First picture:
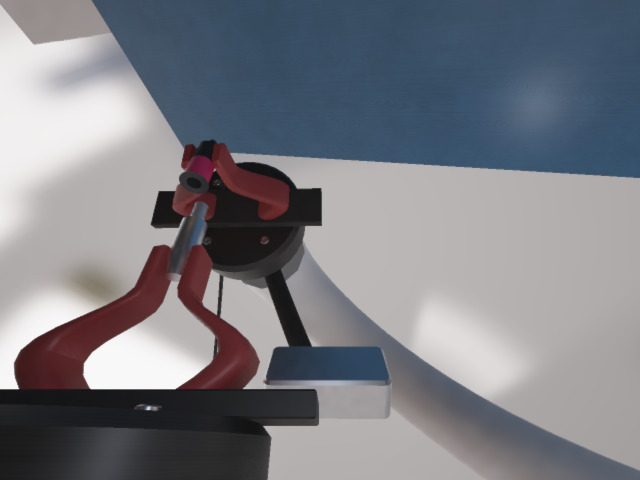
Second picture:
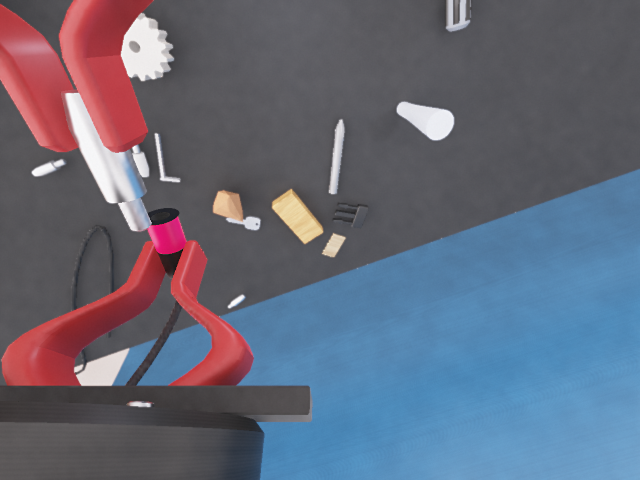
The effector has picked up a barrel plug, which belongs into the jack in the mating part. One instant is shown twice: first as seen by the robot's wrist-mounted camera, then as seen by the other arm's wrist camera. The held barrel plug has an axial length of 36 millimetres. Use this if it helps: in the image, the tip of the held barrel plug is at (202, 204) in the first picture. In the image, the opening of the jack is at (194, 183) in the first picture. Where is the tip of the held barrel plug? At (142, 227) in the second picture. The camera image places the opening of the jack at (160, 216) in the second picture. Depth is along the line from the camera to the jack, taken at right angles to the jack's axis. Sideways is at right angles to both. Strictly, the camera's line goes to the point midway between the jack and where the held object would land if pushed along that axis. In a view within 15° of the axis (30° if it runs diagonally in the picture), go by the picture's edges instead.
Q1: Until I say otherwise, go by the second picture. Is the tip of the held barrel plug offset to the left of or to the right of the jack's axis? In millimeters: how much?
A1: Left, 5.8 mm
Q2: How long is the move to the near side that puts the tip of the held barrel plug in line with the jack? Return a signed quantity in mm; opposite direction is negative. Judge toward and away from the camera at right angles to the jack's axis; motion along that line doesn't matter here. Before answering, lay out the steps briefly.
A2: The second picture: tip at (142, 227), jack at (160, 216)
The first picture: tip at (202, 204), jack at (194, 183)
Let g be the gap along the axis, d the offset away from the second picture's camera, and s the offset to the right in the second picture
s ≈ -5.8 mm
In the second picture it looks -1.9 mm out along the axis: 0.9 g + 0.43 d + 0.01 s = -1.9
In the first picture it looks 6.4 mm across the axis (right is positive): -0.96 d + 0.28 s = 6.4
Solving: g = 1.9 mm, d = -8.4 mm
Answer: -8.4
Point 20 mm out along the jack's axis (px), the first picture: (177, 218)
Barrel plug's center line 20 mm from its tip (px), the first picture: (188, 241)
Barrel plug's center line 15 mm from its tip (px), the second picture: (120, 180)
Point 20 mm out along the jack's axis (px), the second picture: (137, 156)
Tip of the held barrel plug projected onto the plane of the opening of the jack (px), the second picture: (144, 233)
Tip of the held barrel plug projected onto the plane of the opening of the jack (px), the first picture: (203, 201)
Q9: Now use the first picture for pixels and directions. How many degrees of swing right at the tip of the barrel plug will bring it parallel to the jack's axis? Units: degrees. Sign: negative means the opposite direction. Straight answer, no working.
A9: 1
